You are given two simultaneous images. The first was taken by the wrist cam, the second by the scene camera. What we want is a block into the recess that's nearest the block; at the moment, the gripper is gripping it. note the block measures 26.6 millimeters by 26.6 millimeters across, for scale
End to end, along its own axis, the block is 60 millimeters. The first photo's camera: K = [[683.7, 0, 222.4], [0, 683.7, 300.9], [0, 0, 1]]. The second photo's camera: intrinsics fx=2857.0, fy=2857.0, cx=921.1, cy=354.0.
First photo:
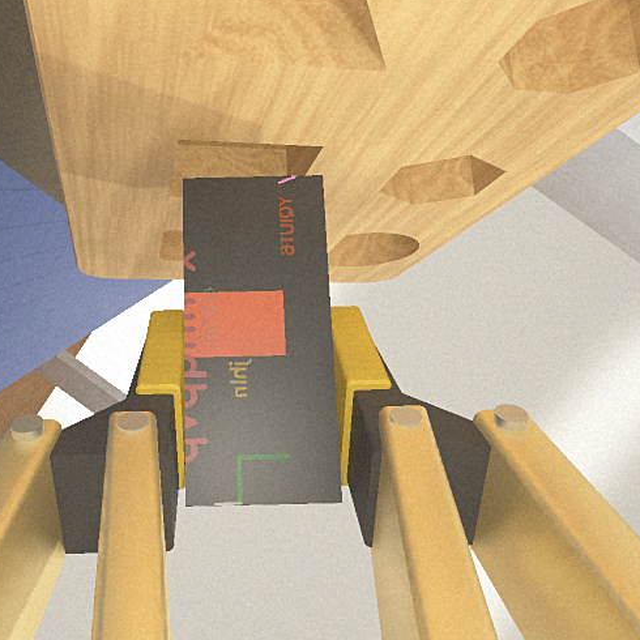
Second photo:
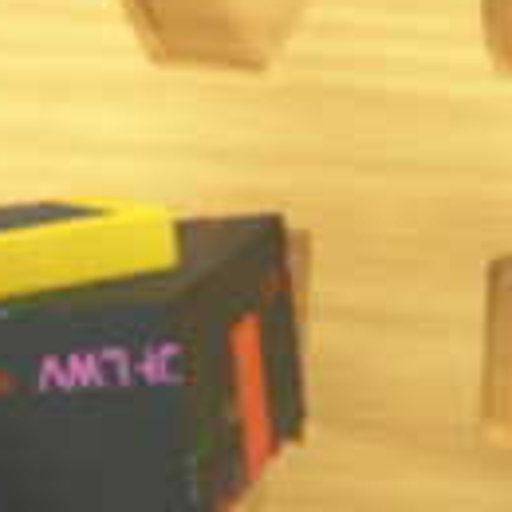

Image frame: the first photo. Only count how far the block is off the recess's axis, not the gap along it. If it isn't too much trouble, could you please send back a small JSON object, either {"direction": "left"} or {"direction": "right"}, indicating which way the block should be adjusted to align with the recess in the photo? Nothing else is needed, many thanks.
{"direction": "left"}
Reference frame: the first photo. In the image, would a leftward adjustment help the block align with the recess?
Yes
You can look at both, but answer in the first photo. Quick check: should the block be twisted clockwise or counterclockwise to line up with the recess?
clockwise
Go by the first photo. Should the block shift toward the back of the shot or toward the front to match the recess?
Toward the front
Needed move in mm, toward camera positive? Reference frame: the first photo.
0.9 mm
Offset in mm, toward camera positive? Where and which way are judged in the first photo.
-0.9 mm
